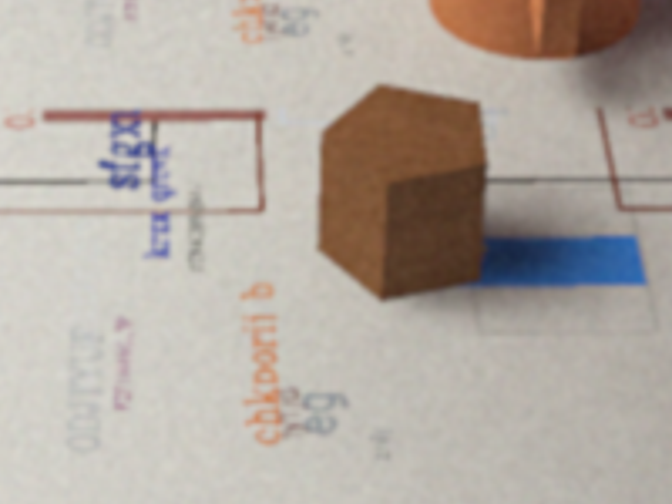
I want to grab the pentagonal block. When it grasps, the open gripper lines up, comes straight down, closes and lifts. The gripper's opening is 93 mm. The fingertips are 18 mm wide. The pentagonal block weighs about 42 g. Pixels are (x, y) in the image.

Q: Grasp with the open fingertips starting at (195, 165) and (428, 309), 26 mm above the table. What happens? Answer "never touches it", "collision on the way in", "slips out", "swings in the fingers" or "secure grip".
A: never touches it
